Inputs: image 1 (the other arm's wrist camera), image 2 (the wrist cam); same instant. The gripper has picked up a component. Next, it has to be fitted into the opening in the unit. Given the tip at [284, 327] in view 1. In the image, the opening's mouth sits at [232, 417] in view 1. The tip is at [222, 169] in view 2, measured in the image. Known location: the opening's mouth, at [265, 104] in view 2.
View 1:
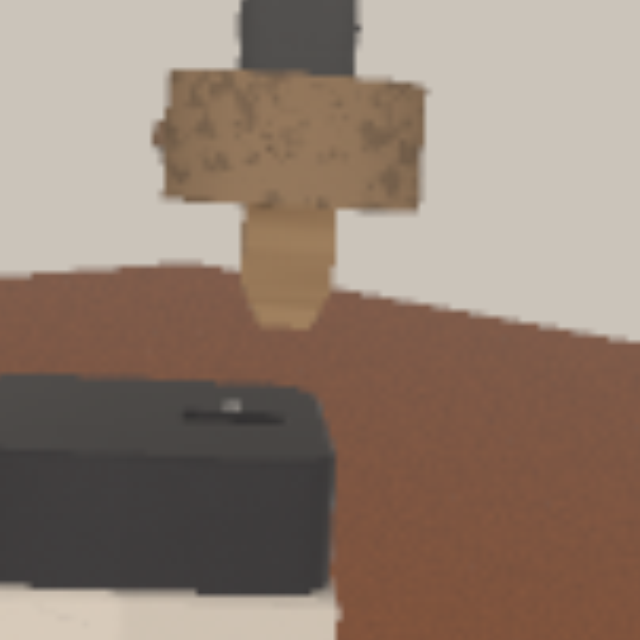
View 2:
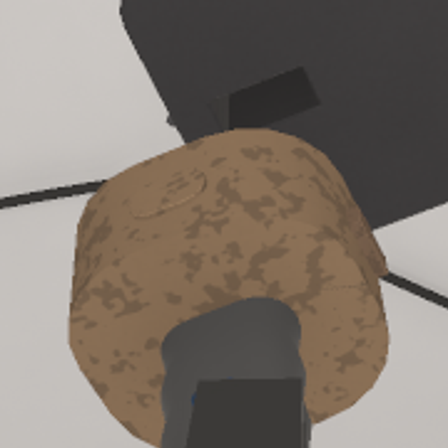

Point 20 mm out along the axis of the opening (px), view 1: [240, 251]
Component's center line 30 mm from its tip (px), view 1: [296, 70]
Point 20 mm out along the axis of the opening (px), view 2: [267, 191]
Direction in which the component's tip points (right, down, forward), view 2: [-0.10, -0.45, 0.89]
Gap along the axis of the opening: 11.3 mm
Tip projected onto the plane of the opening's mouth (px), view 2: [223, 121]
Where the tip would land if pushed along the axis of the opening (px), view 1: [279, 419]
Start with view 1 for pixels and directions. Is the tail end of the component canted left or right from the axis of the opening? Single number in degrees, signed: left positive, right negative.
0
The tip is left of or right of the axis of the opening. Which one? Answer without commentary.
Right
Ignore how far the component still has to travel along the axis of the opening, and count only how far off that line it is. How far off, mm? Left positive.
-5.6 mm
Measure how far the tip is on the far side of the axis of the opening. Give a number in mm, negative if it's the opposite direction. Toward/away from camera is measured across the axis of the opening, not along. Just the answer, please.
0.4
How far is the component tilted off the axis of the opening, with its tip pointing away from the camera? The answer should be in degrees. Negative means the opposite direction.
-6
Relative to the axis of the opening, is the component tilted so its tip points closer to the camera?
Yes
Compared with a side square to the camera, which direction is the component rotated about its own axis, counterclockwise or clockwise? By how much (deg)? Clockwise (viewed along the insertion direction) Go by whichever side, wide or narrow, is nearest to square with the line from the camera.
Unclear from this view: probably between 24° clockwise and 8° counterclockwise. A closer look or another angle would help.
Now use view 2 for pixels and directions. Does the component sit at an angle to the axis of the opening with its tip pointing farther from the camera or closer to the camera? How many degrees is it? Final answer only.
Closer, 5°
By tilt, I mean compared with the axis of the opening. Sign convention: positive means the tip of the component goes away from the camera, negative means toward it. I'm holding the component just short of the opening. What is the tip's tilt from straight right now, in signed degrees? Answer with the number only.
-5
